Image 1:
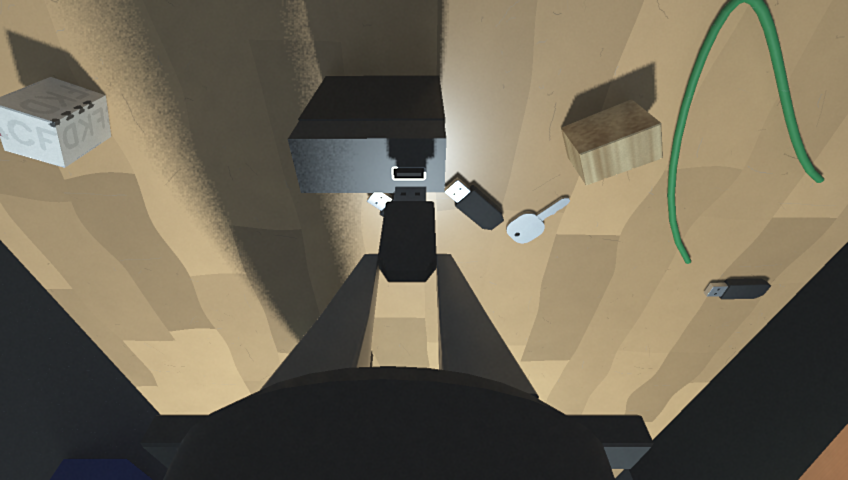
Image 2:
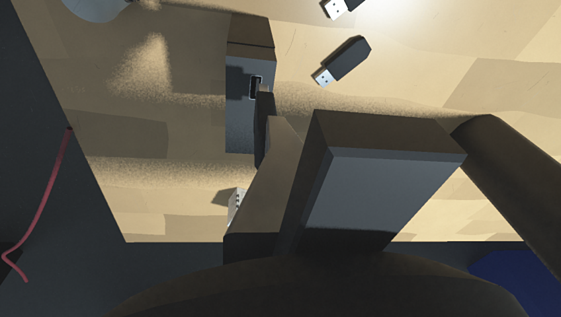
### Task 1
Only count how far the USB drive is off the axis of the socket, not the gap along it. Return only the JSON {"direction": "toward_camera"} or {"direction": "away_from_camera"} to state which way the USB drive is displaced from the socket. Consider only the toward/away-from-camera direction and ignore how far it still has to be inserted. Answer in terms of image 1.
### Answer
{"direction": "away_from_camera"}
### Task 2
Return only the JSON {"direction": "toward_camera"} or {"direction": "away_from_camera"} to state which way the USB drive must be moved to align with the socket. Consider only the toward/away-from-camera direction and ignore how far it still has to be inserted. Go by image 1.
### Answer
{"direction": "toward_camera"}
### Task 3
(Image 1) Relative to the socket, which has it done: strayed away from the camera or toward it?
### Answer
away
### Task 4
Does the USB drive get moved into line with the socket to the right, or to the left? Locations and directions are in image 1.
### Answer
left
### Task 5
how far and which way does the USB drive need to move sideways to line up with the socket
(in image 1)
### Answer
1 mm left
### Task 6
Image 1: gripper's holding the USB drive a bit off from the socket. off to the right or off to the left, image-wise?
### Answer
to the right
